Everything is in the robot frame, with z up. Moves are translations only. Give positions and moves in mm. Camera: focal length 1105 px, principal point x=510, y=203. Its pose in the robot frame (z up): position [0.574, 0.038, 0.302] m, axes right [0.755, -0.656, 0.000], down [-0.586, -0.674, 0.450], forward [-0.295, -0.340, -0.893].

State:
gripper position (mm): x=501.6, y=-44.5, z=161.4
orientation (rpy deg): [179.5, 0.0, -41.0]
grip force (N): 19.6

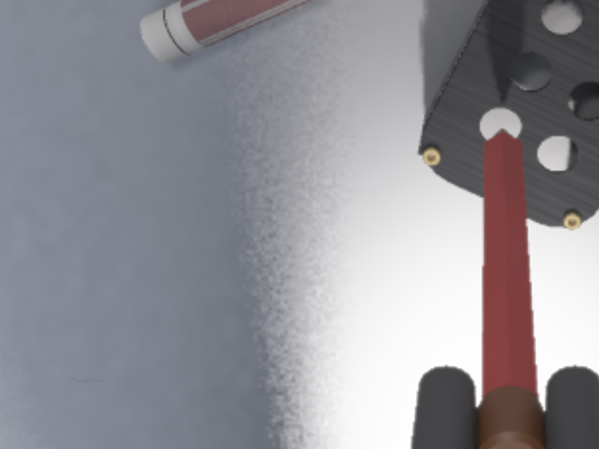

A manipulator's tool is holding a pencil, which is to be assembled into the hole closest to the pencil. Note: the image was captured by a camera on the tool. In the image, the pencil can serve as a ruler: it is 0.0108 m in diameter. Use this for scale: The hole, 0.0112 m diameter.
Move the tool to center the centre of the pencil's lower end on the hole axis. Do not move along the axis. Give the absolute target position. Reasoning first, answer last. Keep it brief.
Now at x=501.6, y=-44.5, z=161.4
Move by x=-1.5, y=-0.8, z=0.0
x: 501.6 - 1.5 = 500.1
y: -44.5 - 0.8 = -45.3
z: 161.4 + 0.0 = 161.4
Final answer: x=500.1, y=-45.3, z=161.4
